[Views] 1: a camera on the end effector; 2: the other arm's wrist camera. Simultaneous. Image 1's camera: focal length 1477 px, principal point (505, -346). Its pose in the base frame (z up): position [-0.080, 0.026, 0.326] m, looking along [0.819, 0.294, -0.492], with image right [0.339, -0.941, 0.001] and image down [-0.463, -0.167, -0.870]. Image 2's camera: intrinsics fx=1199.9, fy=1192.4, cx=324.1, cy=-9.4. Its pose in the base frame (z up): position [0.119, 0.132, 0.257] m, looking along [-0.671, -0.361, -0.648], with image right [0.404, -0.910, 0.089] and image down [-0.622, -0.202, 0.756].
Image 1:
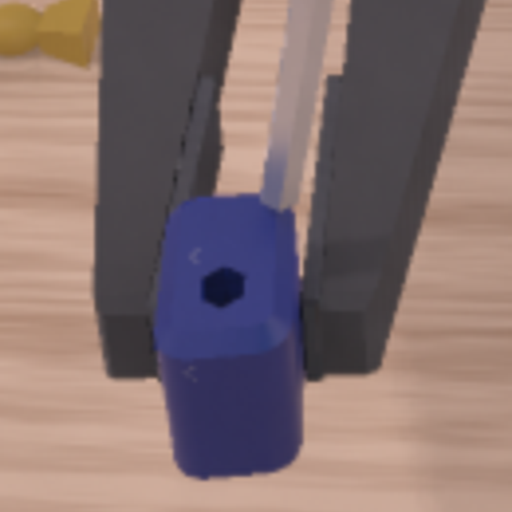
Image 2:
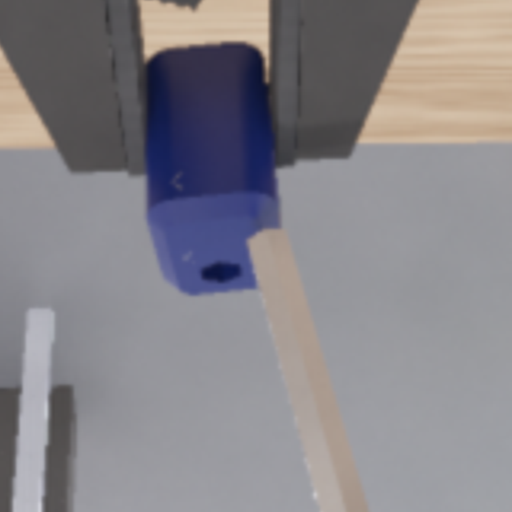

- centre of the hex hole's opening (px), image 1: (222, 287)
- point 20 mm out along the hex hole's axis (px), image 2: (230, 452)

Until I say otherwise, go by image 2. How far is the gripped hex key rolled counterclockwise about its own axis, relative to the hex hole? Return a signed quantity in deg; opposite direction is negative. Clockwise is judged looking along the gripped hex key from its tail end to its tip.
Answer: 0.0

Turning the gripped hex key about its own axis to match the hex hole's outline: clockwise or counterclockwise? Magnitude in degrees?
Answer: 0.0°

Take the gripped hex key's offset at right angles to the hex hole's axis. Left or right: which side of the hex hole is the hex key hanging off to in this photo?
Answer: right
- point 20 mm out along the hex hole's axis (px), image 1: (206, 150)
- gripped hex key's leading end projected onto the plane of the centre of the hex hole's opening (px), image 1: (280, 206)
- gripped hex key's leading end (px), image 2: (266, 237)

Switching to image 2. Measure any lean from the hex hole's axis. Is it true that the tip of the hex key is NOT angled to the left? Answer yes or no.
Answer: no
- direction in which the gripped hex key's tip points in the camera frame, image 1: [-0.19, 0.86, 0.47]
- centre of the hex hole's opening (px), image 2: (221, 272)
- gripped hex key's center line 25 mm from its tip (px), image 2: (333, 472)
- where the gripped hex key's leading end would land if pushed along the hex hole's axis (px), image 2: (265, 223)

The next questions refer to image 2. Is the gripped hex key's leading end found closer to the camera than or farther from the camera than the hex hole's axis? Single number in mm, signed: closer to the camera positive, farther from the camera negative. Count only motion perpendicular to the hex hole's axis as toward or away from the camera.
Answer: 10

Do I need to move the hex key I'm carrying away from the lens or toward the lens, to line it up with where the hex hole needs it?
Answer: I need to move it away from the lens.
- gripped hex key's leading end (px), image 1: (279, 195)
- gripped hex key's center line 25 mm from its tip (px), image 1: (307, 24)
